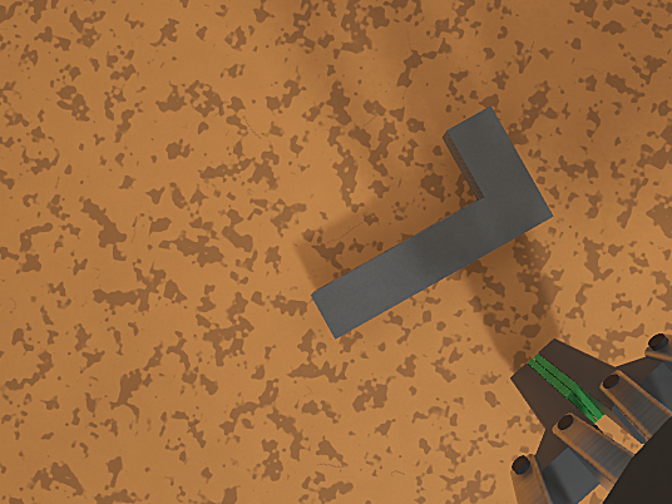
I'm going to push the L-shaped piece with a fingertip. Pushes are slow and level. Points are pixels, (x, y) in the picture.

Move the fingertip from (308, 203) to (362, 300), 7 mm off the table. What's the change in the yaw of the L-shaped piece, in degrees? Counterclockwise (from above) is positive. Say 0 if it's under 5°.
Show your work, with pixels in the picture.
In the picture, it goes mostly down.
The center of mass is at (442, 231).
The push's line passes left of the center of mass.
Pushing down, left of the center of mass, turns it counterclockwise.
Answer: 17
